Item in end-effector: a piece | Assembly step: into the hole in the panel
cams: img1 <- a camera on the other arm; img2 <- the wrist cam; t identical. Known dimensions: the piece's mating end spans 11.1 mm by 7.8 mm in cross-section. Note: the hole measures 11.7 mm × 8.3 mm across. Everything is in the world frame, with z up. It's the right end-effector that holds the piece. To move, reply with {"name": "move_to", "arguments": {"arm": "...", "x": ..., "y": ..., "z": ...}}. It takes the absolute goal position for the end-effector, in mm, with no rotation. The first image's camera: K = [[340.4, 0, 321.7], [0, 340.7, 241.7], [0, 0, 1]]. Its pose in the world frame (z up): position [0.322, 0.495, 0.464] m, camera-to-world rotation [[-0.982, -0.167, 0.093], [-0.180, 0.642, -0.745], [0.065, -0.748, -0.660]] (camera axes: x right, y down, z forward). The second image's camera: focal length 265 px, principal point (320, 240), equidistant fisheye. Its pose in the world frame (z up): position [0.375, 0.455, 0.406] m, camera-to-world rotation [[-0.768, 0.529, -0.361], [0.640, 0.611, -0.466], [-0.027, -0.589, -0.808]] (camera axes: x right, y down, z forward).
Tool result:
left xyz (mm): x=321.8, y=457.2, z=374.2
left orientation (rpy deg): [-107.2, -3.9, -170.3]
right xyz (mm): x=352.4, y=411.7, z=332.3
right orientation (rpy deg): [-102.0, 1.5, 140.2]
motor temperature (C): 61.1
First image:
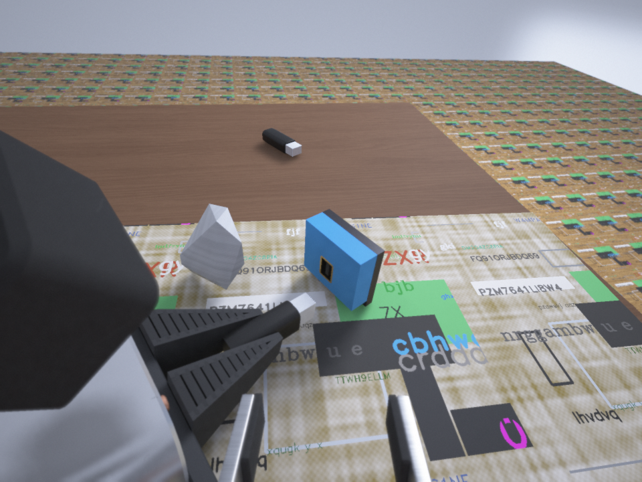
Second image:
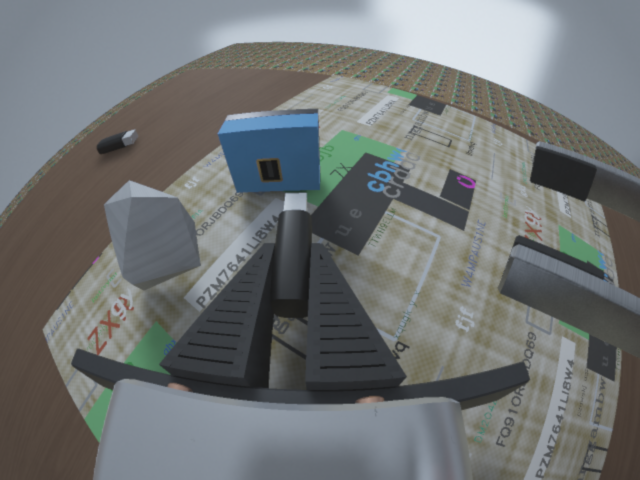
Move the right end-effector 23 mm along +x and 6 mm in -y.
{"name": "move_to", "arguments": {"arm": "right", "x": 375.4, "y": 405.7, "z": 332.3}}

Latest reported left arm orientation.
[-107.2, -3.9, -170.3]
